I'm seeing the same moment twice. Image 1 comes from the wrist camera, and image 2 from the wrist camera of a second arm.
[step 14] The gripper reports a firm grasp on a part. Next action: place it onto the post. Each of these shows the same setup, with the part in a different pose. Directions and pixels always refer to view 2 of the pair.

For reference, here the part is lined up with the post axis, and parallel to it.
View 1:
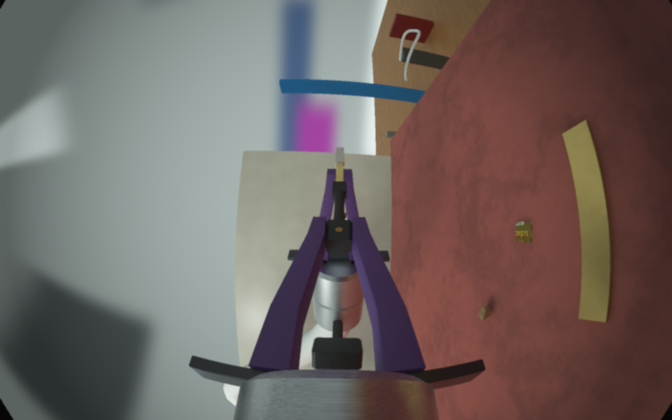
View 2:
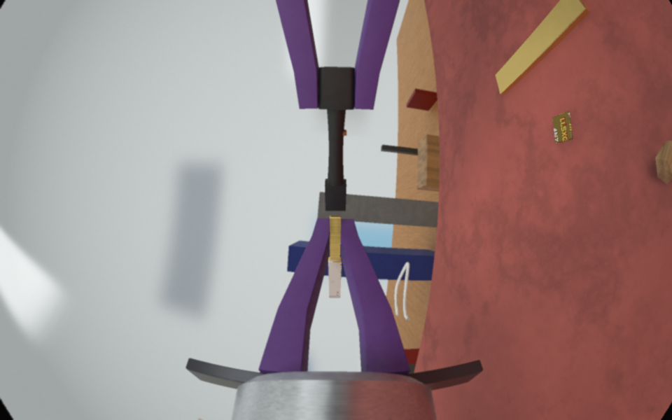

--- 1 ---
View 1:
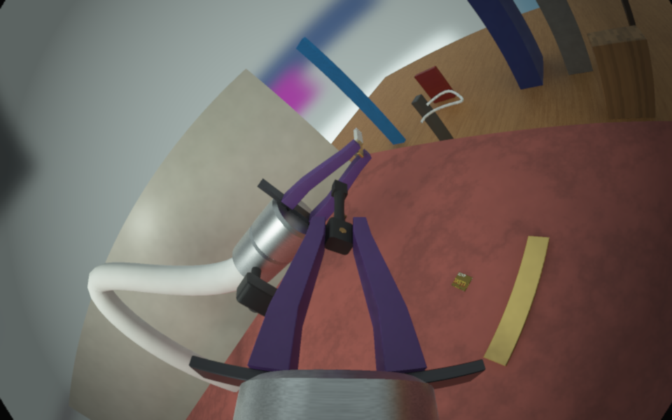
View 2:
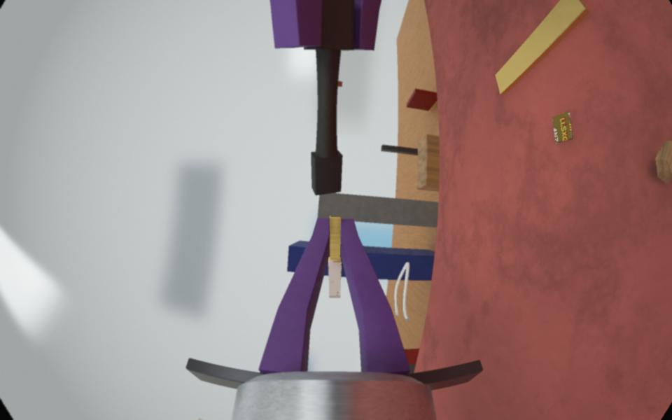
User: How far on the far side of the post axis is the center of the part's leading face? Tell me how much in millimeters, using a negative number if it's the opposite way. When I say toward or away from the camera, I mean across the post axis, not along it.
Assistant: -25.8

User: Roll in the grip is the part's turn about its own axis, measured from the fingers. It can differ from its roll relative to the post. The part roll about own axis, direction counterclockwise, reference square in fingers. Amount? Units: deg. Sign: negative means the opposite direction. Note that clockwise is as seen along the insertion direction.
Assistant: -24

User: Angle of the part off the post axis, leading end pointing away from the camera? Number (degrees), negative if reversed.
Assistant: -1

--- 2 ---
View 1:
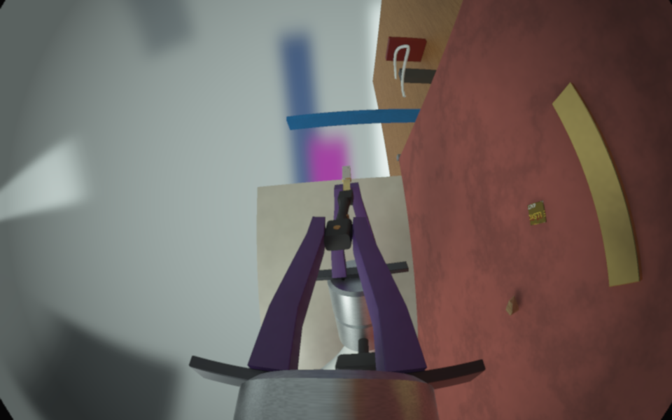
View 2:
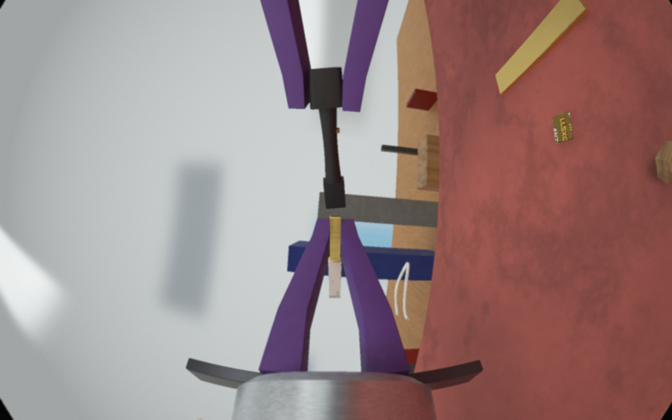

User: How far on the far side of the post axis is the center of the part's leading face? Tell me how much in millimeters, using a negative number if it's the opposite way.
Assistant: 3.3

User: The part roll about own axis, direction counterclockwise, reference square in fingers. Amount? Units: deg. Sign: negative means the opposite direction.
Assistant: 11

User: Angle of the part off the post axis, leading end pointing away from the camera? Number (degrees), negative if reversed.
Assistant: -1

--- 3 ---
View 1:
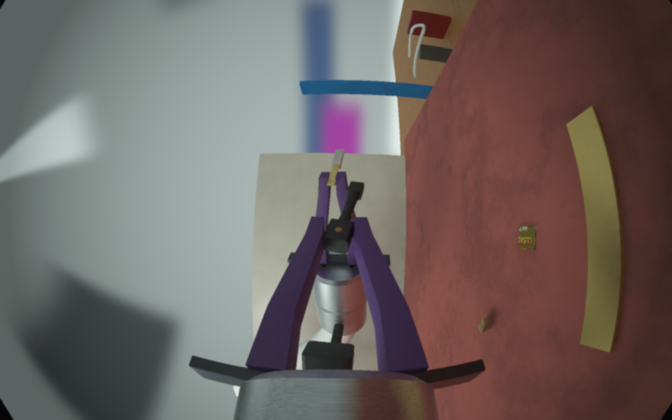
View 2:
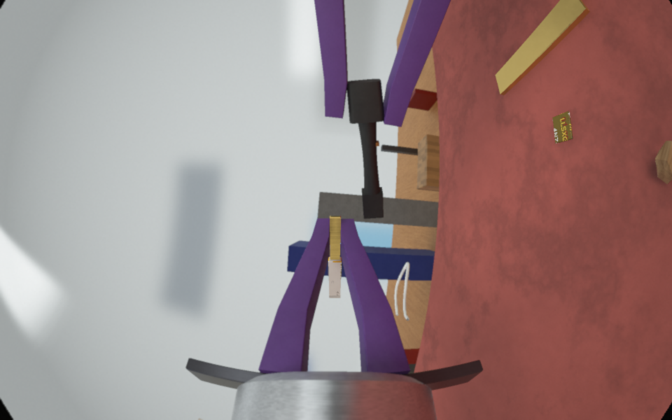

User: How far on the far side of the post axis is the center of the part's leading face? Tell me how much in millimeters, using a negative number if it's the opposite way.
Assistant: 2.6

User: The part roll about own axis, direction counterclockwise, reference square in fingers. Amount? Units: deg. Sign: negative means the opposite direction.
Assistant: 0

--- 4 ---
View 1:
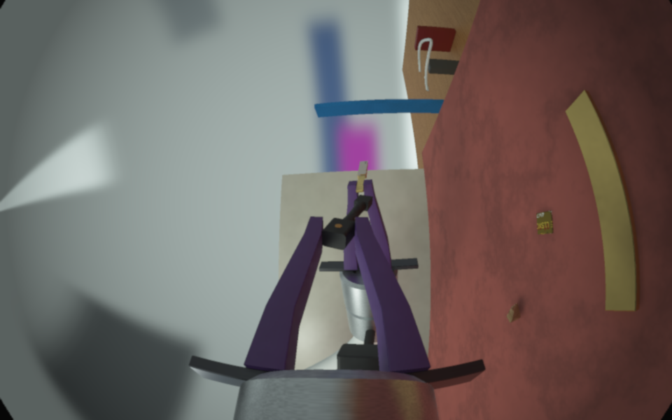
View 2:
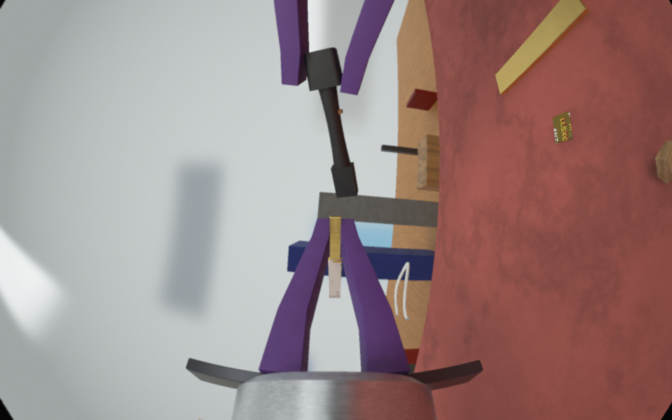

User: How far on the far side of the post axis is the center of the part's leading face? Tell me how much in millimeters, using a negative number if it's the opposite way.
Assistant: -0.3

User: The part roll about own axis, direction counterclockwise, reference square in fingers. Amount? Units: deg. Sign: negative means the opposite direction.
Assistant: -1

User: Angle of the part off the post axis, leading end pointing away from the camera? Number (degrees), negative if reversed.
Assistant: -8
